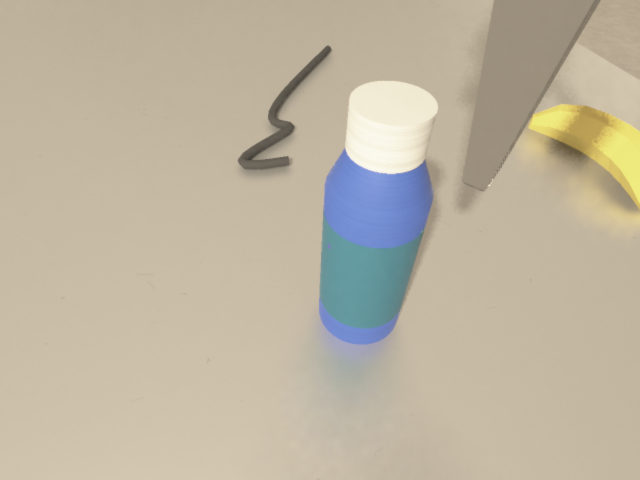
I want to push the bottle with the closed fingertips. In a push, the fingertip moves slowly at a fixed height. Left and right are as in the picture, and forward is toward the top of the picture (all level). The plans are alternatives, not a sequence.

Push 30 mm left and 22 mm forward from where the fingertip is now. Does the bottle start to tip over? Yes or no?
Yes

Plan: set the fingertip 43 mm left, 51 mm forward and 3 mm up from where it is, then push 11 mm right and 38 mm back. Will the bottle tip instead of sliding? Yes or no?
Yes
